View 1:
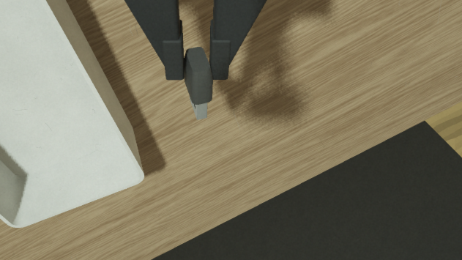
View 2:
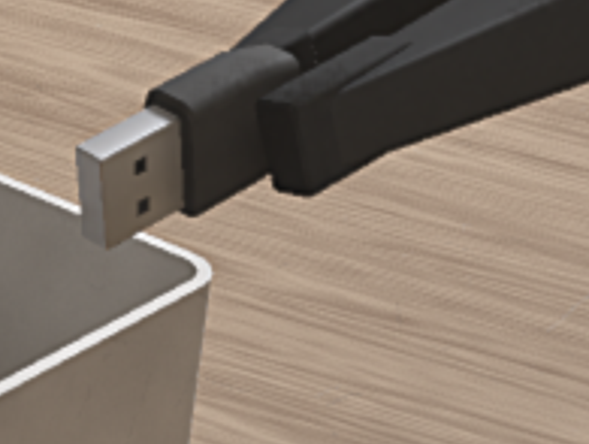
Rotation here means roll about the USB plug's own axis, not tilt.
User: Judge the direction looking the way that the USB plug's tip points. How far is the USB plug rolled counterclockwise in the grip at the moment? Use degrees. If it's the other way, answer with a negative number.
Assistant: 15
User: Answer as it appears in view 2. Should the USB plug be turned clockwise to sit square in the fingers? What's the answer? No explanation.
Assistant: No
